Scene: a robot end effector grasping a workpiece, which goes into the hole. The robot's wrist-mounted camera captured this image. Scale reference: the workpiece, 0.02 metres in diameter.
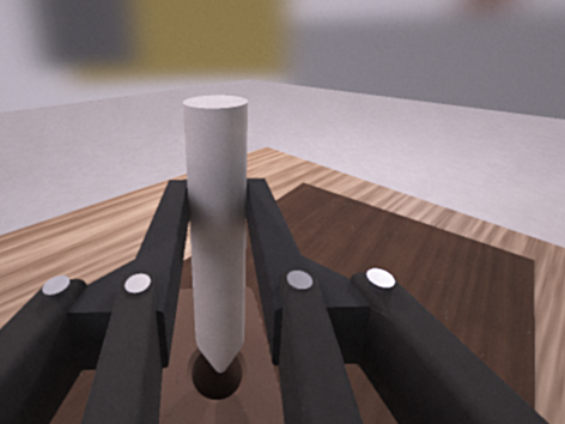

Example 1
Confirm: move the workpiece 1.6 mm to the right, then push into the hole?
No. That move goes the wrong way. Shift the workpiece 1.6 mm to the left. Then guide it straight in.
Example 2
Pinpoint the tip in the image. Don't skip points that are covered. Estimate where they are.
(220, 366)
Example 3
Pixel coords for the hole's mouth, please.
(216, 368)
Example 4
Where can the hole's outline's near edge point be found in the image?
(217, 397)
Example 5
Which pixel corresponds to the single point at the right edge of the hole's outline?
(242, 367)
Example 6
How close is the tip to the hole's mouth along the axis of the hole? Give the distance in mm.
2.5 mm
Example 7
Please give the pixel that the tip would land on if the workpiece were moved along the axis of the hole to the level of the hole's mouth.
(220, 370)
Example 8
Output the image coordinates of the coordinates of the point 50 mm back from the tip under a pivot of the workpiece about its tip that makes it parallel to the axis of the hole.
(218, 272)
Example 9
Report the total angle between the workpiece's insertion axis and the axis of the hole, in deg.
0.0°
